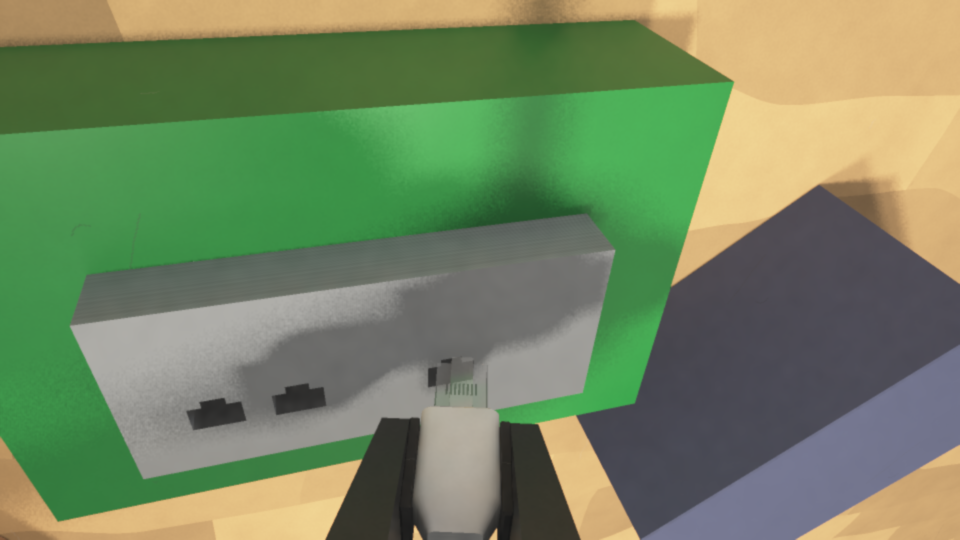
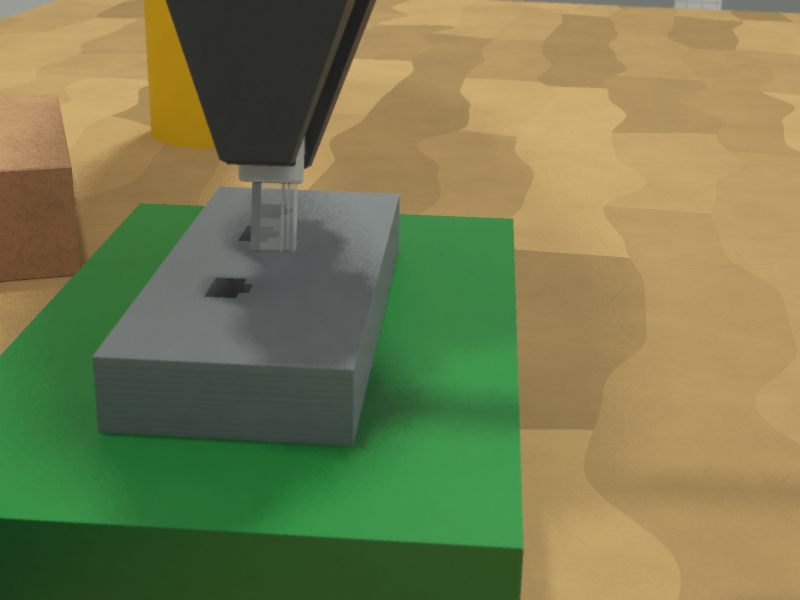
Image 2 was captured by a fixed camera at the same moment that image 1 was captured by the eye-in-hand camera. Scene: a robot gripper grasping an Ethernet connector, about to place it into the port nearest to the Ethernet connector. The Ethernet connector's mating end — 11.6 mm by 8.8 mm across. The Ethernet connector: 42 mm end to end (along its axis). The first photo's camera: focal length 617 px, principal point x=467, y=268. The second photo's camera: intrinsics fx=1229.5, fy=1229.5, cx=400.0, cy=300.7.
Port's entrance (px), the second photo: x=225, y=287
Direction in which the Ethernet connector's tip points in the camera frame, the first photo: [0.02, -0.61, 0.79]
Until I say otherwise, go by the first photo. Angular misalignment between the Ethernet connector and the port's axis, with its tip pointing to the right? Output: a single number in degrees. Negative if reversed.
16
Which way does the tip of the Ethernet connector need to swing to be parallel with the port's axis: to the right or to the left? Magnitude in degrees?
16° left
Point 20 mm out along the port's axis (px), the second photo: x=222, y=202
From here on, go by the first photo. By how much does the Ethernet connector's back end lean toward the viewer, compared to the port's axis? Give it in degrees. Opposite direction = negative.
4
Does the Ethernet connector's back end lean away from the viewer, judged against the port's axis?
No
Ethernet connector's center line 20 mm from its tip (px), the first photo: x=459, y=443
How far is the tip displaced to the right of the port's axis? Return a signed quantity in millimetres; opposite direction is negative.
2.7
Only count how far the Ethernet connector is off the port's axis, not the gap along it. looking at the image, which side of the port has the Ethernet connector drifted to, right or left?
right
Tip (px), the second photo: x=269, y=250
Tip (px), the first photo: x=462, y=372
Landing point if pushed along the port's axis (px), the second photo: x=270, y=289
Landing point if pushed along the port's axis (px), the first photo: x=452, y=345
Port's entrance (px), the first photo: x=451, y=373
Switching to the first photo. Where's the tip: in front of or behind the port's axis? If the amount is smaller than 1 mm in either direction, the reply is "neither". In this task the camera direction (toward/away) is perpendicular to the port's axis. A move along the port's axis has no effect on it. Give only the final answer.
In front
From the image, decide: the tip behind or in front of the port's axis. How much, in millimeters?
9.9 mm in front
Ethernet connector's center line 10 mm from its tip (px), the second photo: x=271, y=205
